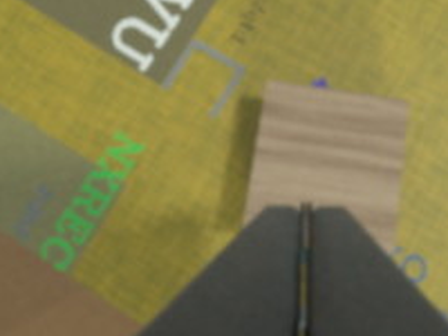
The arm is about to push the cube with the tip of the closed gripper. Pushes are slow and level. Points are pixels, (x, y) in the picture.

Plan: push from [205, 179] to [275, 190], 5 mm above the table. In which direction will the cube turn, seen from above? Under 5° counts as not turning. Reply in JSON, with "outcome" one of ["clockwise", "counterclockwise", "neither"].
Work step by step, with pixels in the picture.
In the picture, it goes mostly right.
The center of mass is at [326, 167].
The push's line passes below the center of mass.
Pushing right, below the center of mass, turns it counterclockwise.
Answer: {"outcome": "counterclockwise"}
